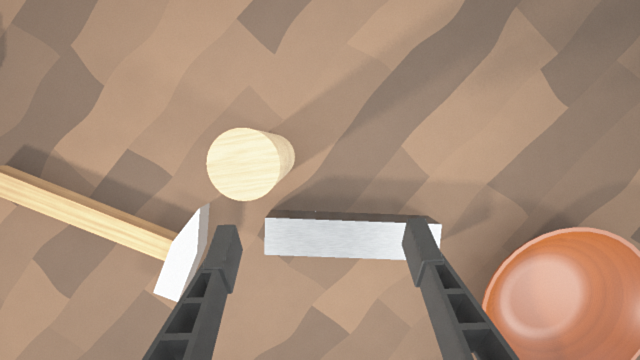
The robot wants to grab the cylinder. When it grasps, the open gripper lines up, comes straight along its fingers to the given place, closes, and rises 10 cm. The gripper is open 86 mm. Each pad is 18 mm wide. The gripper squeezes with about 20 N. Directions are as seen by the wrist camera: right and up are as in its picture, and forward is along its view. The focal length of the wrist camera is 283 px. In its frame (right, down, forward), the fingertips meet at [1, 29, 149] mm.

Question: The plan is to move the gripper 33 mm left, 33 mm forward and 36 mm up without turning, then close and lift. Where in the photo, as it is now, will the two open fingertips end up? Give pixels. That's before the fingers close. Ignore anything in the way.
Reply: [203, 170] and [337, 166]

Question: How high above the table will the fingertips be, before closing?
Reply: 51 mm

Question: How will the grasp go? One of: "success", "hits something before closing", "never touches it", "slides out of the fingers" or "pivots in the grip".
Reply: success

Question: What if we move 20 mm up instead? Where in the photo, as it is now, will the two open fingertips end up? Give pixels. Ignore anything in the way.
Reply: [239, 199] and [403, 194]

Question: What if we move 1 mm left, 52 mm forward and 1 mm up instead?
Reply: [259, 221] and [380, 217]

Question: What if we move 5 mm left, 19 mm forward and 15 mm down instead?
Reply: [239, 256] and [385, 251]

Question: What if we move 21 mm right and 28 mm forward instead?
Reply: [286, 228] and [424, 223]

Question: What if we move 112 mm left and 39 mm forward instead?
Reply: [88, 225] and [217, 221]

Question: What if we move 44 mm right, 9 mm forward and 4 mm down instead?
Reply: [323, 242] and [478, 237]

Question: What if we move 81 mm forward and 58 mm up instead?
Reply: [268, 145] and [374, 141]

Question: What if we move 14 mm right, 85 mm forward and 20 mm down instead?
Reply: [286, 241] and [390, 237]
